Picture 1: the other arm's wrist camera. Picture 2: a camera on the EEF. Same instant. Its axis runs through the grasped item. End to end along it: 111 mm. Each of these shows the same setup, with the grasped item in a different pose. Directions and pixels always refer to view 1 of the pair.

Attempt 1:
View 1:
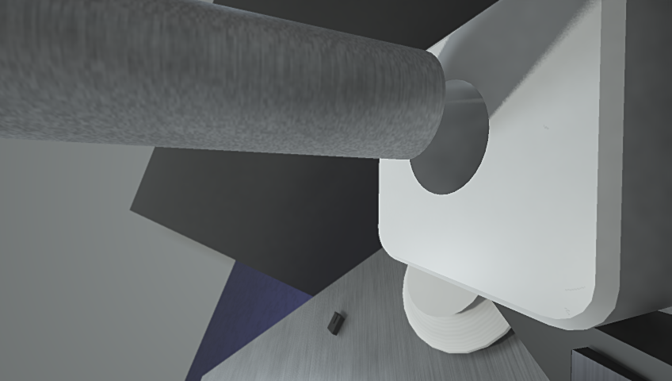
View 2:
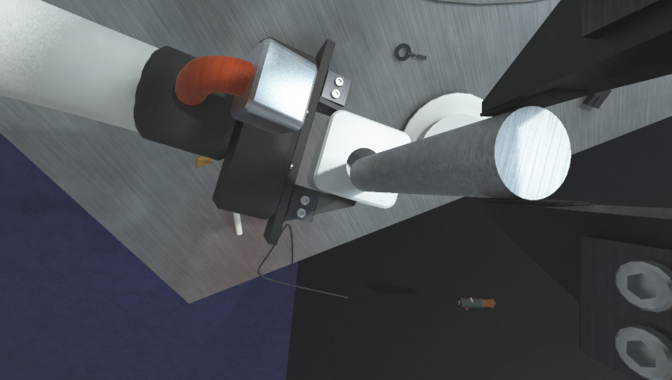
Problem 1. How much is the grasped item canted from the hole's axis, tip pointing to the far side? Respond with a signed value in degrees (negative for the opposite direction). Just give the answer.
0
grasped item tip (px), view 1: [408, 107]
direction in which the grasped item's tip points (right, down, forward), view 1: [0.93, 0.00, 0.36]

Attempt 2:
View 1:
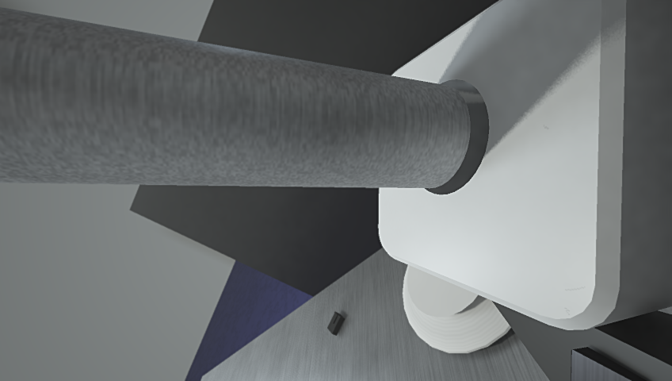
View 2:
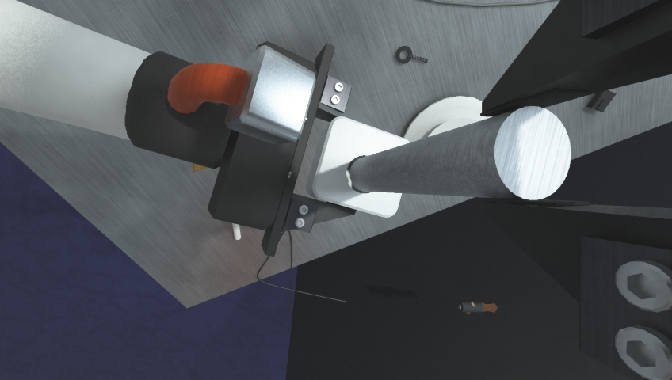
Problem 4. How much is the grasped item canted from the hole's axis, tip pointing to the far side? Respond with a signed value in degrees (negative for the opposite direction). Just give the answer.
0
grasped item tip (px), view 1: [430, 137]
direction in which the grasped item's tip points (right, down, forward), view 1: [0.93, 0.01, 0.36]

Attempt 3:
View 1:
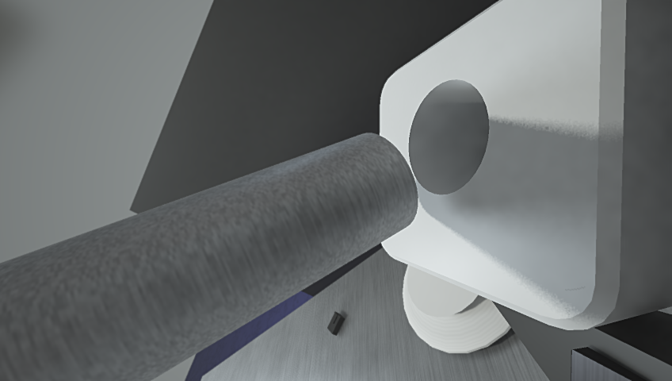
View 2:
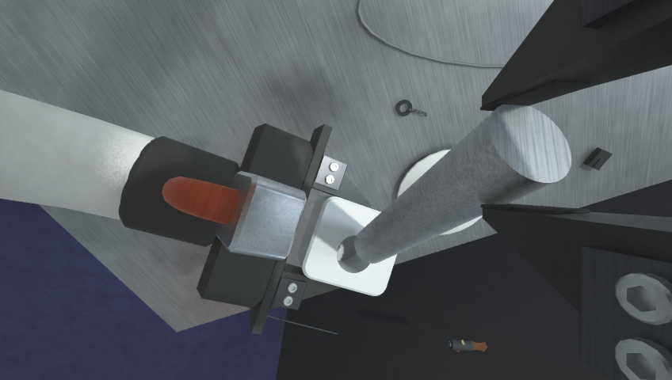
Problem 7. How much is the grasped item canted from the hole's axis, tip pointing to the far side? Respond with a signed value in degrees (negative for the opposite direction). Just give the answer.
11
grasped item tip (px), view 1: [378, 183]
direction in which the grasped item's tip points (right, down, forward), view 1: [0.81, -0.37, 0.45]
